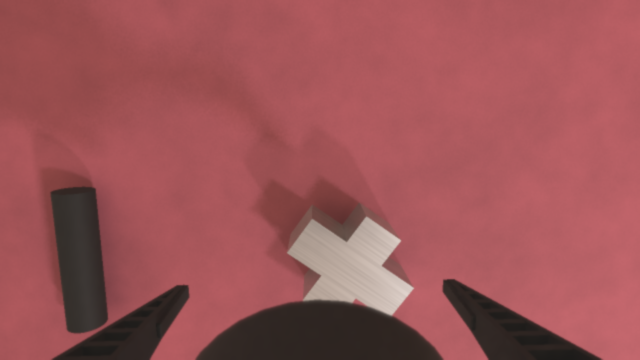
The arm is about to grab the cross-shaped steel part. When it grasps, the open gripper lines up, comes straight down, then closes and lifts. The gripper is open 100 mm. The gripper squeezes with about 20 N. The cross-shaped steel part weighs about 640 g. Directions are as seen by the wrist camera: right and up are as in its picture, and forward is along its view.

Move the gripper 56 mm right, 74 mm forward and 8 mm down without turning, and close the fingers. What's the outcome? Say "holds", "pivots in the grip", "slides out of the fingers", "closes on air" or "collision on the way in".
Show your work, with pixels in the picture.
Open fingertips: (327, 266) and (493, 262)
Their height above the table: 19 mm
Way in: a finger hits the cross-shaped steel part at (325, 278).
Answer: collision on the way in
